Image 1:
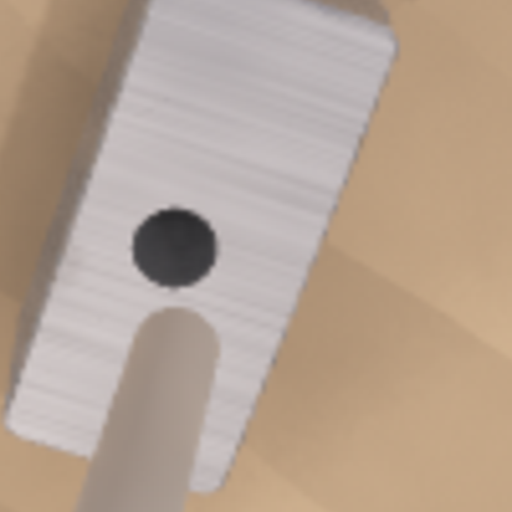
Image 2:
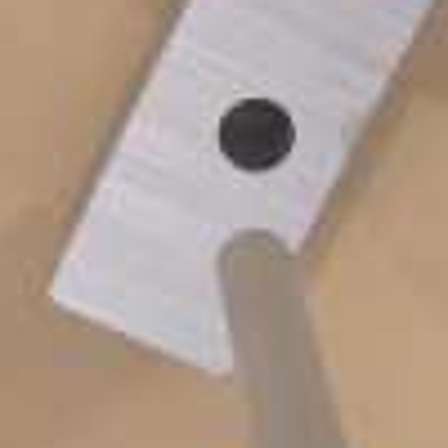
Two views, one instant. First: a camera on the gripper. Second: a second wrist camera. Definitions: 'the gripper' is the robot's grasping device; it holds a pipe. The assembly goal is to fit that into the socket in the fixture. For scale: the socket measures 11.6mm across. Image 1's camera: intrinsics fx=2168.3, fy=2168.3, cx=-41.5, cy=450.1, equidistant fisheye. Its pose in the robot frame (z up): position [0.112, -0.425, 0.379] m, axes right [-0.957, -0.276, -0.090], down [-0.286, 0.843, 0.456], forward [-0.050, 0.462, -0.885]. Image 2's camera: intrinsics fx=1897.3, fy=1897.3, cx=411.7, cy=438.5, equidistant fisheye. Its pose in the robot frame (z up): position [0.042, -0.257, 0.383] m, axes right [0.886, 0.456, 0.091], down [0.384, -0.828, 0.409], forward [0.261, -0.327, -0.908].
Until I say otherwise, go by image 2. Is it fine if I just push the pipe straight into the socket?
Not yet. Swing the pipe's tail end 5° left and 6° to the near side, pivoting on its tip. Shift the pipe 1.1 mm right and 5.2 mm to the near side. Then push it straight in.
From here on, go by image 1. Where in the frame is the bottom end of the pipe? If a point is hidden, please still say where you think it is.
[176, 348]
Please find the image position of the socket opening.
[174, 248]
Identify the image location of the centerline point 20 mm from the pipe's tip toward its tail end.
[158, 411]
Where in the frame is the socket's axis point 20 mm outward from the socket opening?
[174, 307]
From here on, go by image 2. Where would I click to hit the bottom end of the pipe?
[254, 263]
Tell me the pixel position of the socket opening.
[256, 135]
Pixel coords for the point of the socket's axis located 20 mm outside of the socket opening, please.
[258, 172]
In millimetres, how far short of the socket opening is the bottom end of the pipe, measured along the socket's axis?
44.3 mm
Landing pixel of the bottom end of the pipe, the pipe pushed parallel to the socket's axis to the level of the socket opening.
[250, 169]
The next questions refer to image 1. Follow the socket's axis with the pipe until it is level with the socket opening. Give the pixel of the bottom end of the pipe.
[176, 211]
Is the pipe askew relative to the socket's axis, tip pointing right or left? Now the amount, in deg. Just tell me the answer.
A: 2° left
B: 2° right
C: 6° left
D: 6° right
D
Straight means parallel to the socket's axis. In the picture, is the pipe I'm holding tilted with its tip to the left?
No
